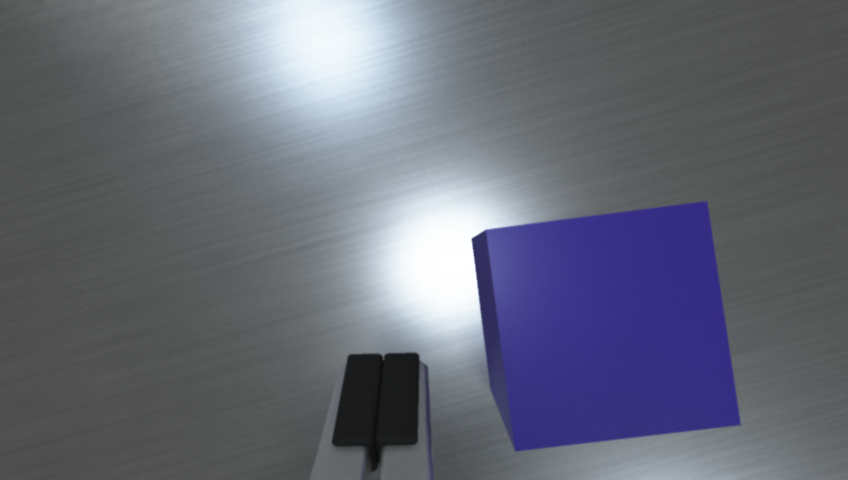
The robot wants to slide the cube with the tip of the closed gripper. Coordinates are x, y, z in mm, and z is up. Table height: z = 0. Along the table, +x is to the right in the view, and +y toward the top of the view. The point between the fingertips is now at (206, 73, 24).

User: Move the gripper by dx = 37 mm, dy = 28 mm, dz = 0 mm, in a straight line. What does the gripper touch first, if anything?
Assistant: The cube

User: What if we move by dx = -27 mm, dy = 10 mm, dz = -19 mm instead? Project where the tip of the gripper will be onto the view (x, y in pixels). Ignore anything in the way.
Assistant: (270, 303)
